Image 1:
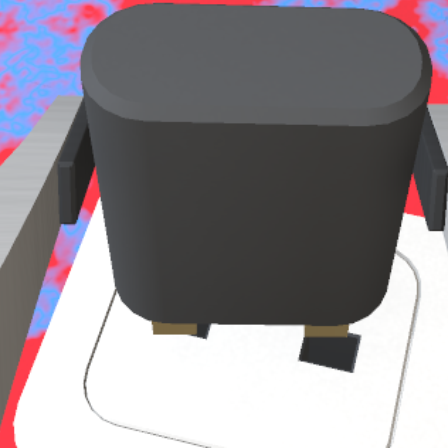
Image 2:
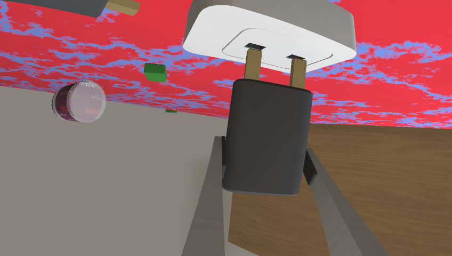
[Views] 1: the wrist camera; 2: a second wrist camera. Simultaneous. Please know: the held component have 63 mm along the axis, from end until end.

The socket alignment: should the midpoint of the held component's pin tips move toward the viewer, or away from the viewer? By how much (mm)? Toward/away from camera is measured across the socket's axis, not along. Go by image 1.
toward, 1 mm
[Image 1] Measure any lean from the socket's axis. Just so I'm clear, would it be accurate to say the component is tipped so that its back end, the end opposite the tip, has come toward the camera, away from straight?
No
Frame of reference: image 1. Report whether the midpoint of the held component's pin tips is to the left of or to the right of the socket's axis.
left
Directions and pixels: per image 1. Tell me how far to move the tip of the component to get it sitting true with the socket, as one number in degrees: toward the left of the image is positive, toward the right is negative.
-3°
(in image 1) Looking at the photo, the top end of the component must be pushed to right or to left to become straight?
left
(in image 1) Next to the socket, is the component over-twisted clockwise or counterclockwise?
counterclockwise
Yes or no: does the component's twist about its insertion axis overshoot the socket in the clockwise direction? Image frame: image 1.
No
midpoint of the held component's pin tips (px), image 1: (250, 324)
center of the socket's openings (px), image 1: (257, 331)
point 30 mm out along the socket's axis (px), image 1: (250, 235)
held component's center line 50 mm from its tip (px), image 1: (255, 126)
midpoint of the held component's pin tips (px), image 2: (277, 54)
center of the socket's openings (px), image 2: (276, 52)
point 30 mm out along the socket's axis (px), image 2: (272, 117)
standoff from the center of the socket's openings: 1 mm
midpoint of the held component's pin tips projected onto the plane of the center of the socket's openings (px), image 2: (277, 53)
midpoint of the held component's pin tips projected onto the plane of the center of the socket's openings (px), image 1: (250, 326)
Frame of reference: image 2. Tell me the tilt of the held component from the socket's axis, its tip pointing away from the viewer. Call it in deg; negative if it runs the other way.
-2
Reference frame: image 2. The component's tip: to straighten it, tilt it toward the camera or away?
Away, by 2°.
